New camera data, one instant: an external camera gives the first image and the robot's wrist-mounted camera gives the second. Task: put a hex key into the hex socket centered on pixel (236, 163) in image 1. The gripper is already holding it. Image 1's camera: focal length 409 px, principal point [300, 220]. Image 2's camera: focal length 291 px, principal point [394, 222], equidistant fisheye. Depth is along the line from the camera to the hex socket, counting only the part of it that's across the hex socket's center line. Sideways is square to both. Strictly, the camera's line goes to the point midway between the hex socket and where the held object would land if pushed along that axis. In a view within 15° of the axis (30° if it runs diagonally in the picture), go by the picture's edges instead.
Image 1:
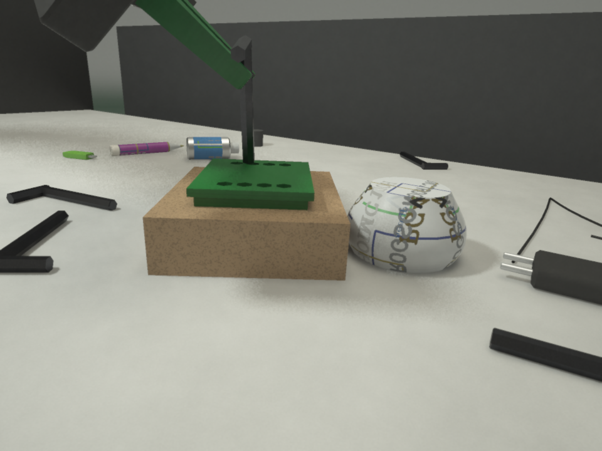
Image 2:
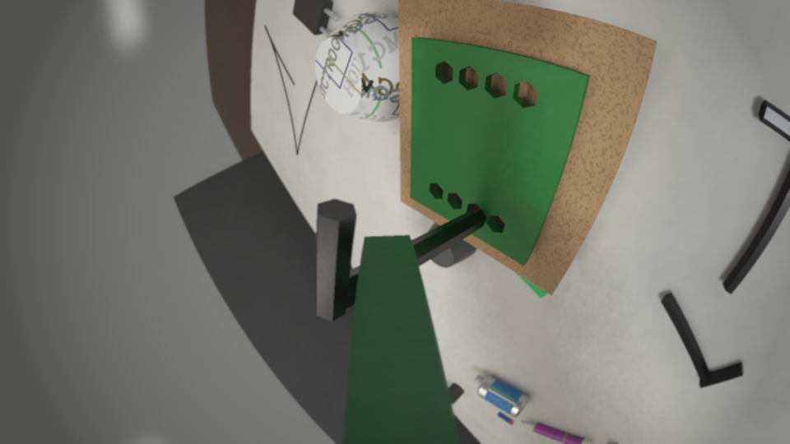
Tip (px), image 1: [248, 161]
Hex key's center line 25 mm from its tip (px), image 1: [247, 130]
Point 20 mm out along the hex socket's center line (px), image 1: [236, 136]
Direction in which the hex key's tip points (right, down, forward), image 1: [-0.04, 0.83, 0.56]
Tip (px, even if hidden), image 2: [478, 217]
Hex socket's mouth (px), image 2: [495, 224]
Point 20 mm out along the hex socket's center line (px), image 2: [472, 246]
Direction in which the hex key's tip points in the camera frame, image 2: [0.69, -0.28, 0.66]
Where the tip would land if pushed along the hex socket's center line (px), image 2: [480, 216]
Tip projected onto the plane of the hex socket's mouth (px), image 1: [248, 163]
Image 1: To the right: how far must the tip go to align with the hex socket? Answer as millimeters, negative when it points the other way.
-8.9
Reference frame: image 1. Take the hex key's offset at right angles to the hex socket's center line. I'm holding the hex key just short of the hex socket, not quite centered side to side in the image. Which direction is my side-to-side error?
Rightward.
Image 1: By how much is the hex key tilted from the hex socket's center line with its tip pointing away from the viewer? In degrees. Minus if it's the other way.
14.0
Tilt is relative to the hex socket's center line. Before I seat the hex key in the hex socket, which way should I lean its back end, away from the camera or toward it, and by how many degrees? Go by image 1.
Away from the camera, by 14.0 degrees.
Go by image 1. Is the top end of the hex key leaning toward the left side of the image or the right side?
Left side
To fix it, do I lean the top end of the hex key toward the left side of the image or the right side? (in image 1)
Right side
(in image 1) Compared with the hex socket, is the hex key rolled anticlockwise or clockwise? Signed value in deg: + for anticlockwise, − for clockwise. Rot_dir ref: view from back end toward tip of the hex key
-1.7
